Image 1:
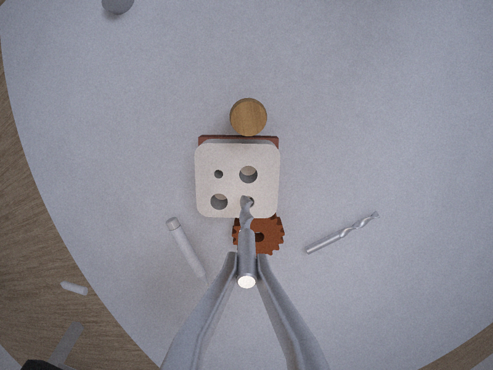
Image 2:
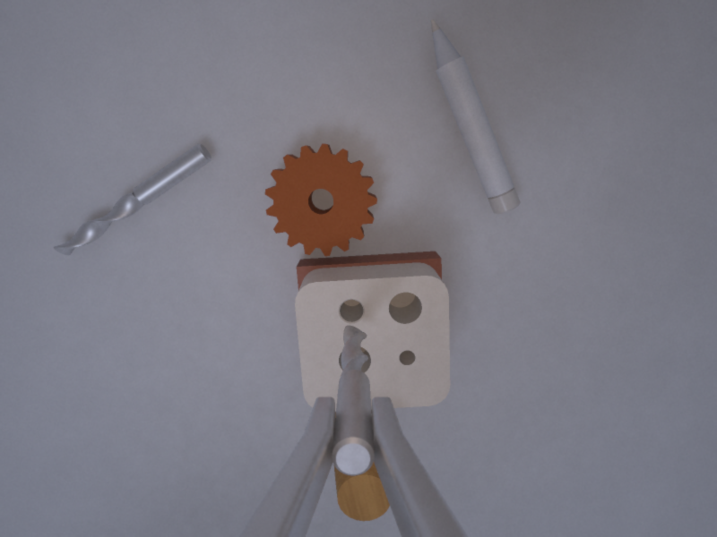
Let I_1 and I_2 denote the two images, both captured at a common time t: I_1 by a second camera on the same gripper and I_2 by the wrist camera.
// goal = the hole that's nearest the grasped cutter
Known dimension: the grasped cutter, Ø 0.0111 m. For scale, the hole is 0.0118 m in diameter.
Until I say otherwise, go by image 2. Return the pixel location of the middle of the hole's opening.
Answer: (351, 311)

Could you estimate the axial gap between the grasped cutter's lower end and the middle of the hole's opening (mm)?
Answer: 10.4 mm

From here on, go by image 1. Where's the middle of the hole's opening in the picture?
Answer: (247, 202)

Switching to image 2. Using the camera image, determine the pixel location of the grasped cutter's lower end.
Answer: (355, 332)

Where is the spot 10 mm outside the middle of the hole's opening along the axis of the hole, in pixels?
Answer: (351, 318)

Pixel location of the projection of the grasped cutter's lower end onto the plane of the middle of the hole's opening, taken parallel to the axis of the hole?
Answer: (355, 324)

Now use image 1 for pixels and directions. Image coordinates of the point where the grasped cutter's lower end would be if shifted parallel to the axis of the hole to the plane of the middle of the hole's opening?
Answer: (246, 195)

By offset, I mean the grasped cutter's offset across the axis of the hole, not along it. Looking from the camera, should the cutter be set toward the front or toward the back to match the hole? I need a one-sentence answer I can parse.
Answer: It should be set toward the back.

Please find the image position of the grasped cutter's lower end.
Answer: (246, 199)

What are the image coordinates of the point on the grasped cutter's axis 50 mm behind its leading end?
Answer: (246, 229)

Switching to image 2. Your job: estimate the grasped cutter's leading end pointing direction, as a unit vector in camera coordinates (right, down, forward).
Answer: [0.01, -0.18, 0.98]

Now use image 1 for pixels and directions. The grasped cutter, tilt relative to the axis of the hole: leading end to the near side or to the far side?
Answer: Near side

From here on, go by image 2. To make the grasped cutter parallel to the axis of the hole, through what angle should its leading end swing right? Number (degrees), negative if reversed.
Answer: 0

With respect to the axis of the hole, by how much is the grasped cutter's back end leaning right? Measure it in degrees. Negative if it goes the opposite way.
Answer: 0
